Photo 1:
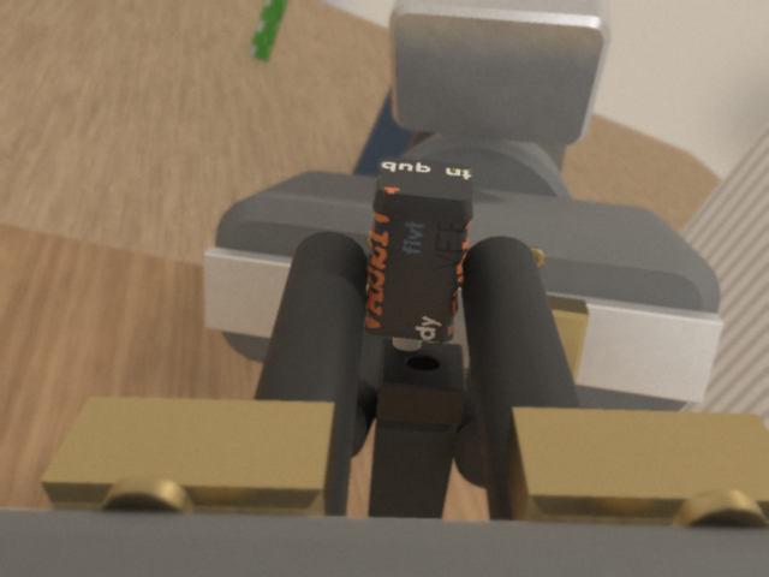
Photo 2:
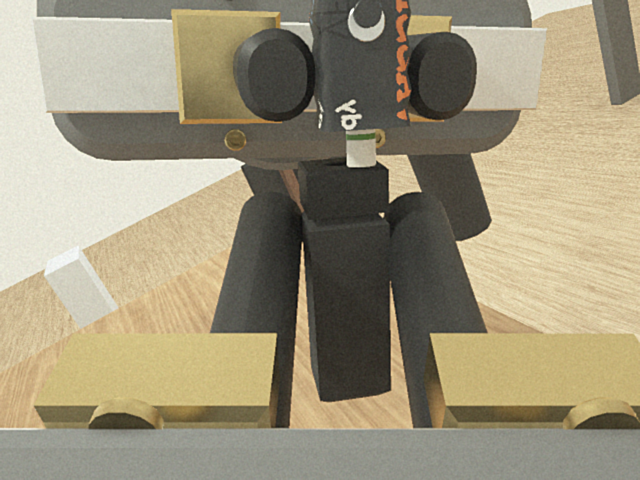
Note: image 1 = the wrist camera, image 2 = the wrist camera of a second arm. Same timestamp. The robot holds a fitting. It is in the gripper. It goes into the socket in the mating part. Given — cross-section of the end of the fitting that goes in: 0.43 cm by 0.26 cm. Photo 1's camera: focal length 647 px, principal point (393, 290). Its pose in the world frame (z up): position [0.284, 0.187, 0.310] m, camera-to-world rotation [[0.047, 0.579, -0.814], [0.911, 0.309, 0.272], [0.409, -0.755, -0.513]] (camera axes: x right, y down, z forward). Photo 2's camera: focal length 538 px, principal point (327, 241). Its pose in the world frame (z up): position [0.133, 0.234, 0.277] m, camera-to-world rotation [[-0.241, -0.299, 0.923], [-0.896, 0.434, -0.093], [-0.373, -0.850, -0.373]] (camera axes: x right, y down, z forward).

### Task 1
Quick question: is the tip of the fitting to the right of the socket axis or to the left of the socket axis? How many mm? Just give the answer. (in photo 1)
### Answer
2.7 mm left

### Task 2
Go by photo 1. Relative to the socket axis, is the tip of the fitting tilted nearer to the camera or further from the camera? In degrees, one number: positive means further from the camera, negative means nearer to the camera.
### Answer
0

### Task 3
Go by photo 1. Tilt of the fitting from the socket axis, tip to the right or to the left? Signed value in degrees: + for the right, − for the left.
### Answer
0

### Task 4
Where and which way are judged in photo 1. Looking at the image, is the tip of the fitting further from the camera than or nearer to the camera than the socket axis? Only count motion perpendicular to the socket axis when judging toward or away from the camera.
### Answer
further

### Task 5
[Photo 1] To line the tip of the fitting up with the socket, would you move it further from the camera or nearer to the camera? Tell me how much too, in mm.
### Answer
3.2 mm nearer
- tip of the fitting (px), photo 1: (406, 345)
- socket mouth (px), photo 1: (423, 362)
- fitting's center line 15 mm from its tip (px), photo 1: (416, 261)
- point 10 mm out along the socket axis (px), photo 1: (430, 307)
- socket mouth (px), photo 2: (340, 163)
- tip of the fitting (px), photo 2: (361, 165)
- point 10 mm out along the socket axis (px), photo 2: (338, 96)
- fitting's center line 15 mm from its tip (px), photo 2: (358, 58)
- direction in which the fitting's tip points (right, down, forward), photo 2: [0.05, 0.94, 0.33]
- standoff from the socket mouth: 0.2 mm
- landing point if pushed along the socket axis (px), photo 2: (361, 166)
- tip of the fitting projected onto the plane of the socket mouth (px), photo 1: (406, 346)
